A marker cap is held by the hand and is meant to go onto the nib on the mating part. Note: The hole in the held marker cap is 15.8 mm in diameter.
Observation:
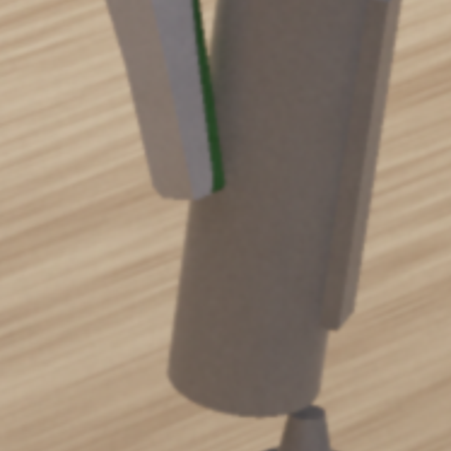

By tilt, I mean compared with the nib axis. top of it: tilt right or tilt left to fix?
left
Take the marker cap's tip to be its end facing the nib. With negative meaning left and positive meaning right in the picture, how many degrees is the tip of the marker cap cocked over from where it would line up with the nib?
-4°
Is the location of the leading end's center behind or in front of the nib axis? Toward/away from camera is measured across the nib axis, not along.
Behind
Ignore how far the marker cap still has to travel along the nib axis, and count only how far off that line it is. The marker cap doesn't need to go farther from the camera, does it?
No, it doesn't.
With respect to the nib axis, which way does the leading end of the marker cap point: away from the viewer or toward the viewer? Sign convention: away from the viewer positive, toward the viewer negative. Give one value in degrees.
4
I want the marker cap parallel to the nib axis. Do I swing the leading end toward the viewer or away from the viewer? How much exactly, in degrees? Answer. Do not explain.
Toward, 4 deg
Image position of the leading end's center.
(243, 380)
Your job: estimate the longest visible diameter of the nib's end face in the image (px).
37 px
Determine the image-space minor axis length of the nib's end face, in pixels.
16 px
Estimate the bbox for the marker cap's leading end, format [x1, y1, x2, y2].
[166, 342, 320, 419]
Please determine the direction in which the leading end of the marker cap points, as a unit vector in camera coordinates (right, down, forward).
[-0.04, 0.86, 0.52]
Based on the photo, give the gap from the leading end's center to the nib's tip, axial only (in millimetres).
3 mm
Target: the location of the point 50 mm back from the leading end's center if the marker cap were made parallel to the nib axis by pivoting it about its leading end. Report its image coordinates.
(262, 3)
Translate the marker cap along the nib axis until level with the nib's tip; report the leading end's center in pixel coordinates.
(242, 399)
